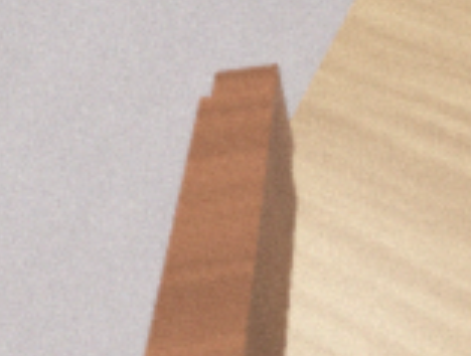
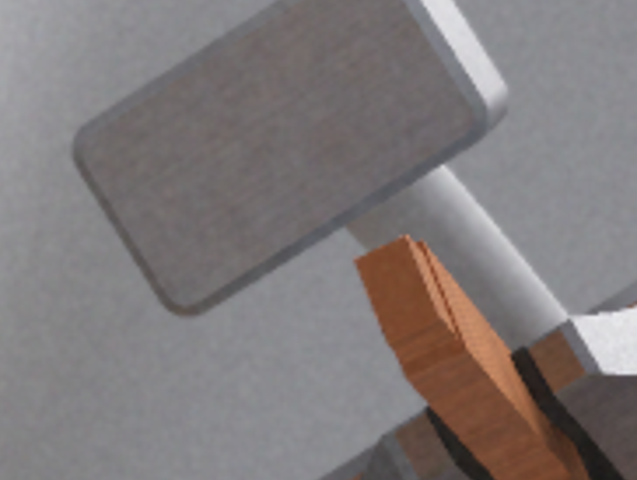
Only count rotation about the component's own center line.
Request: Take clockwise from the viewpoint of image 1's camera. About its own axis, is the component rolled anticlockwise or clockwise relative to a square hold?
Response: Anticlockwise

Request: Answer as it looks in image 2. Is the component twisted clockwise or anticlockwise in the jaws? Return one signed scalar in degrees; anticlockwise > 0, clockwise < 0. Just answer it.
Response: -7.1

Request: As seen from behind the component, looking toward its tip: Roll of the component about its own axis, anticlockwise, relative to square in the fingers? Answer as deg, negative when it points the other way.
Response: 7.1
